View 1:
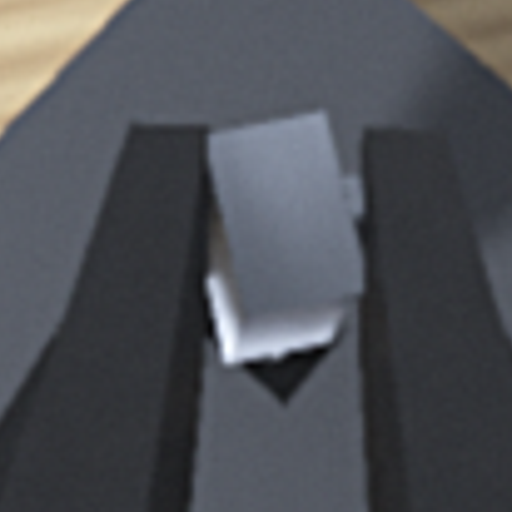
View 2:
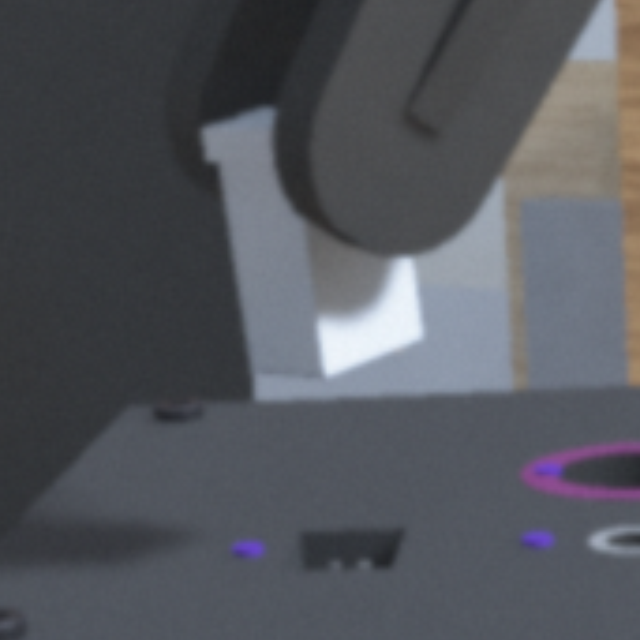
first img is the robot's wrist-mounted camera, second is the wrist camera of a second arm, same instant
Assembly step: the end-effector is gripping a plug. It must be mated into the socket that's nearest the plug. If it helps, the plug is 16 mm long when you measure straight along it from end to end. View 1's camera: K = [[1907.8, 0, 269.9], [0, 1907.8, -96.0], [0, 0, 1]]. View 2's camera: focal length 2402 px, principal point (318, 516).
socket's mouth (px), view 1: (265, 318)
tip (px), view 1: (261, 282)
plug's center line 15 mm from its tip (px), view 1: (285, 216)
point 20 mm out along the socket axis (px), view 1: (297, 272)
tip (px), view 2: (337, 357)
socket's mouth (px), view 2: (344, 549)
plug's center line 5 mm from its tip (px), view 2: (326, 281)
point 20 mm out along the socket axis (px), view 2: (323, 245)
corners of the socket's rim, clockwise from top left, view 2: (300, 531), (406, 528), (392, 568), (279, 571)
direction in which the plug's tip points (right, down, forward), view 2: [0.14, 0.94, 0.30]
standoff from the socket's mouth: 13.0 mm
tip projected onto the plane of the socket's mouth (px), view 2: (351, 555)
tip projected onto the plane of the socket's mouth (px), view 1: (243, 310)
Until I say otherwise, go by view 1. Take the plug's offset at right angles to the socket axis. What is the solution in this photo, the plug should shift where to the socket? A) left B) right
B
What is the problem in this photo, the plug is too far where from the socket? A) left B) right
A
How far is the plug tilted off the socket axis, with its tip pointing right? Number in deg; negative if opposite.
0
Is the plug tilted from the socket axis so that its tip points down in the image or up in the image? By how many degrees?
down, 5°
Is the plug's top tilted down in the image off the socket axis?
no
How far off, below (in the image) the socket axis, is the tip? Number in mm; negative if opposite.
-0.5
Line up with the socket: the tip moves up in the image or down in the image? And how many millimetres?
down, 0.5 mm
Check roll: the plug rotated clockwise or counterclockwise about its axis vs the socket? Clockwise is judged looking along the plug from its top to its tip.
clockwise
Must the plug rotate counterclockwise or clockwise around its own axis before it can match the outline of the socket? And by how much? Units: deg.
counterclockwise, 36°
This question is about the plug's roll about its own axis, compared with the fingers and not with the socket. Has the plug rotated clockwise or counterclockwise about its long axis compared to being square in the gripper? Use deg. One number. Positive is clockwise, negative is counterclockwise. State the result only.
-15
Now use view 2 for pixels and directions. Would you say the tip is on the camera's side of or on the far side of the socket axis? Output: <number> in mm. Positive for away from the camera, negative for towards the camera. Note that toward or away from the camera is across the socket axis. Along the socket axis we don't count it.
-1.5
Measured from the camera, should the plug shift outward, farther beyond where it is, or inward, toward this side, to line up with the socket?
Outward
